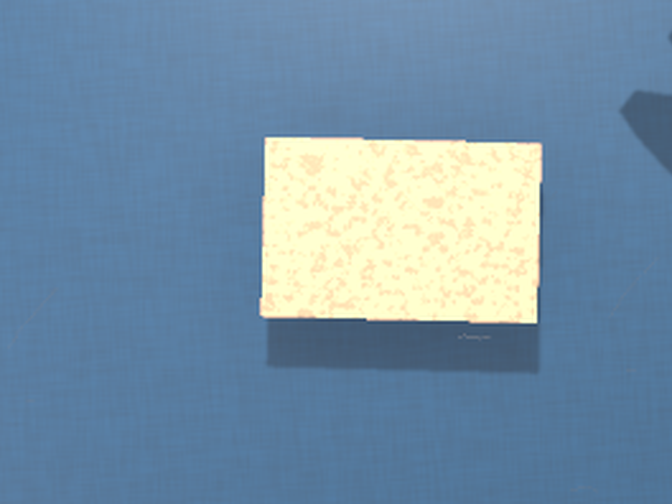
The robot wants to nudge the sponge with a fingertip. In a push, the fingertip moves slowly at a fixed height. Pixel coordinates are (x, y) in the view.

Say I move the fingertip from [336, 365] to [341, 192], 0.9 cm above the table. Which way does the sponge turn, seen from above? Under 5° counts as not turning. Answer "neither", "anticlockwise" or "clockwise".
clockwise
